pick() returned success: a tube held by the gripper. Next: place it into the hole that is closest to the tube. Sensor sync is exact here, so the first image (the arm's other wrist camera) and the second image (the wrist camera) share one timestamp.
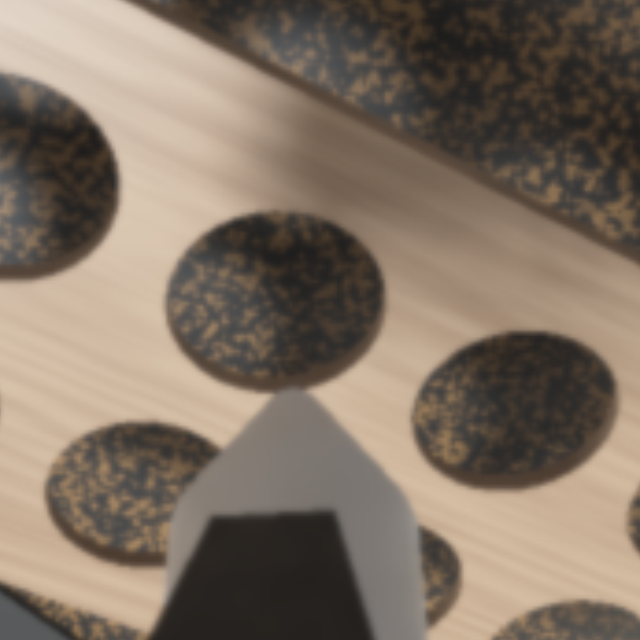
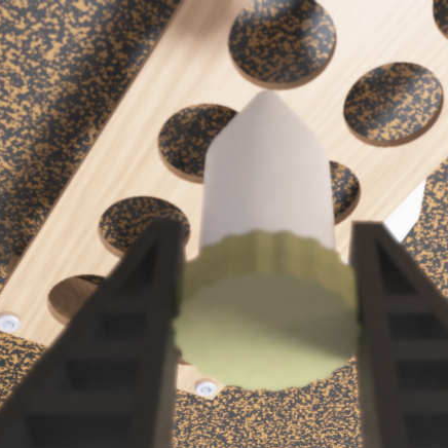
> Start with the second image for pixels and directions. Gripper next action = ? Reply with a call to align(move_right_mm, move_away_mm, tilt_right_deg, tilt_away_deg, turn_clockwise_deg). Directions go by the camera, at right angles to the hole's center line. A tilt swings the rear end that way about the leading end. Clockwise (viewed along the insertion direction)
align(4.8, 2.0, 5, -1, 0)
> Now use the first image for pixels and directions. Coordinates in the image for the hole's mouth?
[276, 306]
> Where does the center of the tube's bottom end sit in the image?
[293, 412]
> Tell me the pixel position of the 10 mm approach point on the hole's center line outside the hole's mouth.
[279, 368]
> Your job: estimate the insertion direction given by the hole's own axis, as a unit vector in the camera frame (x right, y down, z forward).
[-0.04, -0.76, 0.65]
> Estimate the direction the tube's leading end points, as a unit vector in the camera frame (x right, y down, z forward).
[0.00, -0.71, 0.71]
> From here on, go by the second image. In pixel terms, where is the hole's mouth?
[282, 43]
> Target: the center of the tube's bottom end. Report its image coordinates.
[267, 101]
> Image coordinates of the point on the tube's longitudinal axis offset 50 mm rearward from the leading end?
[267, 307]
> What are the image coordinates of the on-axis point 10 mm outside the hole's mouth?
[287, 69]
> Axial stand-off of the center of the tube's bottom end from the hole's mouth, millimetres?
23 mm
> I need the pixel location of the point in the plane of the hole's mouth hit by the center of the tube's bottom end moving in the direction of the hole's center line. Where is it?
[258, 39]
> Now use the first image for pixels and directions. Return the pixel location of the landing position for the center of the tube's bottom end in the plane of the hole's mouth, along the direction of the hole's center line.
[285, 264]
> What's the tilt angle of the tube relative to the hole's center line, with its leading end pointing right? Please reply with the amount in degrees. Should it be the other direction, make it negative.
1.9
